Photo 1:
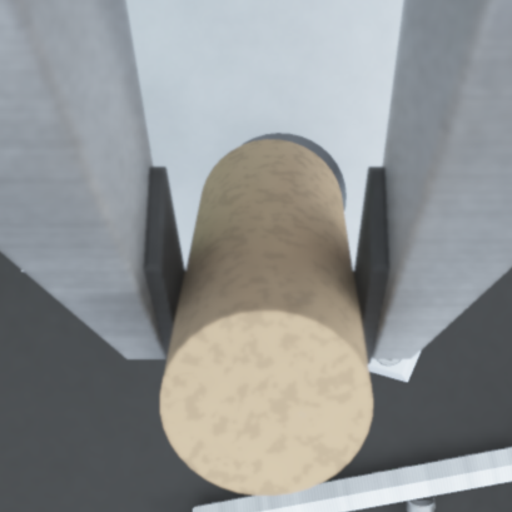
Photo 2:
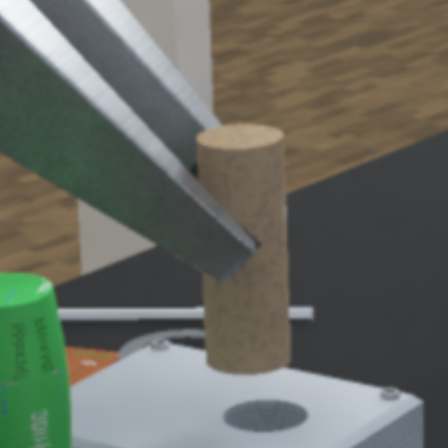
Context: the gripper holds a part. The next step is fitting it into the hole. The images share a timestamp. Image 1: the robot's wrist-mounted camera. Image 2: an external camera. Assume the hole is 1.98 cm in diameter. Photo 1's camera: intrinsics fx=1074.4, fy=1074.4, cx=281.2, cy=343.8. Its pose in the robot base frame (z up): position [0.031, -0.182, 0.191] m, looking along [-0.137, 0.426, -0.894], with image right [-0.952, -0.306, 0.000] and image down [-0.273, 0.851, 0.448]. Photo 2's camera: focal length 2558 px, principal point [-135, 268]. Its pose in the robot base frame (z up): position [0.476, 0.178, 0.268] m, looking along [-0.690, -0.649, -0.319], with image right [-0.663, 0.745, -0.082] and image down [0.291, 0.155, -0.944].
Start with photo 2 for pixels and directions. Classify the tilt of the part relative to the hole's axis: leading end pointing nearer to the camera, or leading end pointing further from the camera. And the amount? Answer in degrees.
0°
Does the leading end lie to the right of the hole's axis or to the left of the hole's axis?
left
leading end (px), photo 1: [271, 209]
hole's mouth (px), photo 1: [279, 198]
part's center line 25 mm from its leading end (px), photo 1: [269, 282]
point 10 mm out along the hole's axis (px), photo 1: [279, 221]
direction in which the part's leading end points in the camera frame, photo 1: [0.00, -0.45, 0.89]
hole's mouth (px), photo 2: [265, 415]
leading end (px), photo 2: [248, 359]
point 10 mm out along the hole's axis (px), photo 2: [263, 375]
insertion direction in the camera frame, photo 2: [0.08, 0.94, 0.32]
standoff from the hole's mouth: 14.0 mm
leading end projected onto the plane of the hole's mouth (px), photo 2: [250, 416]
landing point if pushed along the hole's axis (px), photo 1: [272, 177]
